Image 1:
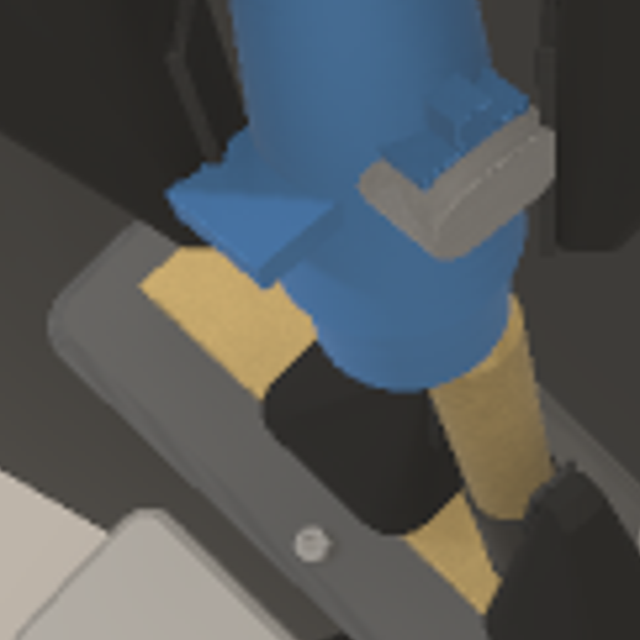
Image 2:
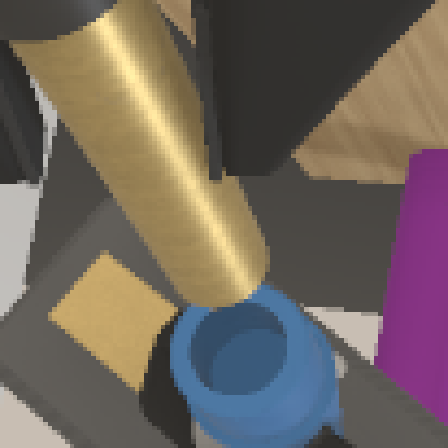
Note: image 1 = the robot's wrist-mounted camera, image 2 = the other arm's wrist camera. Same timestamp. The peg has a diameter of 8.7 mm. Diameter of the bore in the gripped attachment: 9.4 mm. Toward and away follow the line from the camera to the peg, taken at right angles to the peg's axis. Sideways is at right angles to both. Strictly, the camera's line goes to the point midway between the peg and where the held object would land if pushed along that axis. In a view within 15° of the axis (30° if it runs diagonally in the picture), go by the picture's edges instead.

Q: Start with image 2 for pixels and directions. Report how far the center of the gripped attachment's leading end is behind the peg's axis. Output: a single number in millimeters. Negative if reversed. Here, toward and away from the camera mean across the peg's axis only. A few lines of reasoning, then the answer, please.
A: Image 2: leading end at (238, 348), peg at (218, 263)
Image 1: leading end at (411, 305), peg at (464, 324)
Let g be the gap along the axis, d the offset away from image 2's camera, and s the offset to the right in image 2
s ≈ -2.2 mm
In image 2 it looks 8.0 mm out along the axis: 0.48 g - 0.87 d - 0.02 s = 8.0
In image 1 it looks -3.1 mm across the axis (right is positive): 1.0 d - 0.03 s = -3.1
Solving: g = 10.8 mm, d = -3.2 mm
Answer: -3.2
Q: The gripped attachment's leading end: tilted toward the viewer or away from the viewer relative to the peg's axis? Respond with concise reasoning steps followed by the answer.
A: Leading end at (238, 348)
30 mm back along its center line: (290, 420)
If it were straight, that would be at (292, 440)
The difference has a component of 17.7 px away from the viewer
At about 7.91 px/mm, that's 17.7 / 7.91 = 2.2 mm
Its rear end leans asin(2.2 / 30) = 4° that way, so its leading end points toward the viewer
Answer: toward
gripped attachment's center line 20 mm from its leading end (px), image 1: (380, 146)
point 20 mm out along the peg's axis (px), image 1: (427, 201)
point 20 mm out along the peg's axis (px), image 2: (263, 346)
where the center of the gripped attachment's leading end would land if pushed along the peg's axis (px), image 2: (211, 303)
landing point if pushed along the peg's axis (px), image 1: (433, 362)
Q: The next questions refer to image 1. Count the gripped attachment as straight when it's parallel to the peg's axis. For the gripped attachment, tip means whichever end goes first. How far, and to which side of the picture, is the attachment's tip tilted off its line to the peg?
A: 4° to the left
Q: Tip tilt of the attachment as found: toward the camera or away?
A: As found, the tip is tilted 2° toward the camera.
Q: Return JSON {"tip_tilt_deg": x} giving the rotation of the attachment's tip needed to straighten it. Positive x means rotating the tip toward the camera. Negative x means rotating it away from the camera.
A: {"tip_tilt_deg": -2}
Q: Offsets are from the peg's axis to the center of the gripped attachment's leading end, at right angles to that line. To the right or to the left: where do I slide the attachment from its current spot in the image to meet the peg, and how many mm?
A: To the right, 3.2 mm
